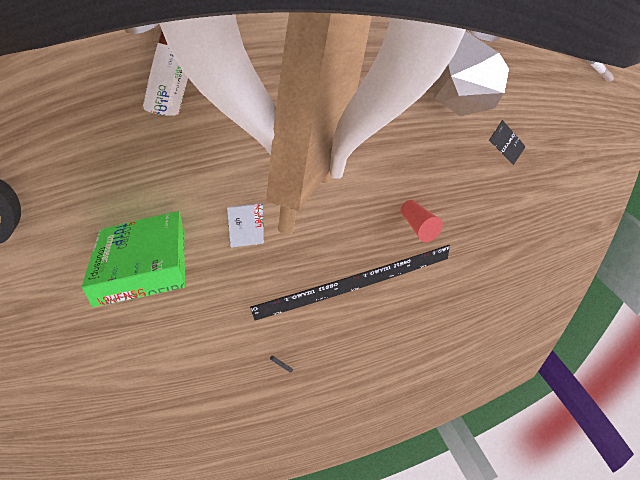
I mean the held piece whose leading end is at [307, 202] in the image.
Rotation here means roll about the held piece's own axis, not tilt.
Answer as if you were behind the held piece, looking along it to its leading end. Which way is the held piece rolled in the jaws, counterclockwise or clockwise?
clockwise

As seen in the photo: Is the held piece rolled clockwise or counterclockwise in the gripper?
clockwise

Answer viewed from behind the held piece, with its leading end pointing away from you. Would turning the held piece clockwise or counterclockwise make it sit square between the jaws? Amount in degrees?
17.8° counterclockwise
